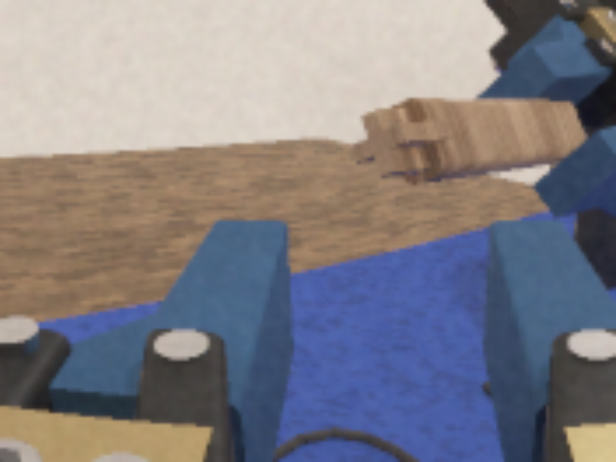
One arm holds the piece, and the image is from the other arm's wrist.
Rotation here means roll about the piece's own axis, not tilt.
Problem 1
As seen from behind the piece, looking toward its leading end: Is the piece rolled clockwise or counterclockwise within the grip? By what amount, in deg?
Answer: counterclockwise, 16°
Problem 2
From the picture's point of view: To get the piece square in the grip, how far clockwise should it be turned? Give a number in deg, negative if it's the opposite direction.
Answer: -16
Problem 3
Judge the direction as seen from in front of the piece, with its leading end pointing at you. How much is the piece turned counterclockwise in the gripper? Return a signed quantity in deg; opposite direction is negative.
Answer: -16
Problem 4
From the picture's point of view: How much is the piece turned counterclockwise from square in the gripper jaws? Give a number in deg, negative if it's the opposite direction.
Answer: -16
